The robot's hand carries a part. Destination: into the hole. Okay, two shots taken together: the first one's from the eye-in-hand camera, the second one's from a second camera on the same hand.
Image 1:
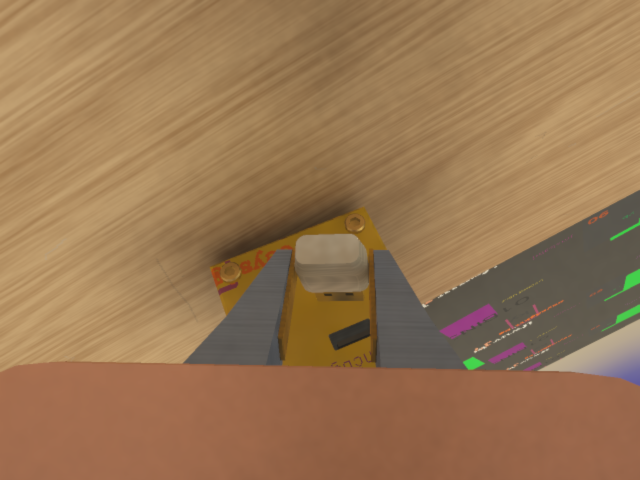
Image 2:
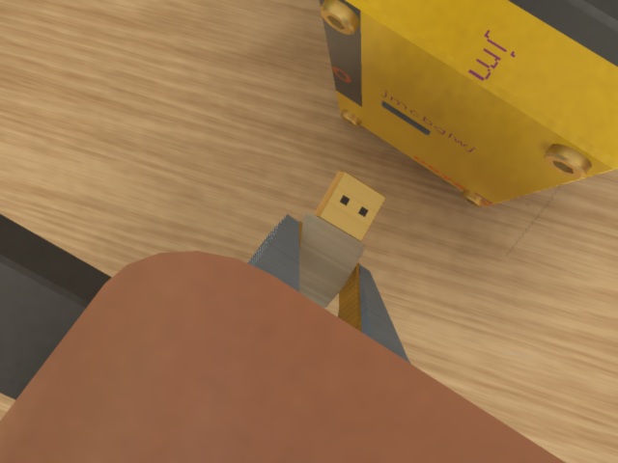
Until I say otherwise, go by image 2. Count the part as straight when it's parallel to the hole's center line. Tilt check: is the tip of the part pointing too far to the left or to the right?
left
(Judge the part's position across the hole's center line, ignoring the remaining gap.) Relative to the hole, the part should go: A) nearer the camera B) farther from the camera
A
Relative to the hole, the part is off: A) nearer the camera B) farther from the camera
B
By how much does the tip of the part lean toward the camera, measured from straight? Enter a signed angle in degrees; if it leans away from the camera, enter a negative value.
-3°
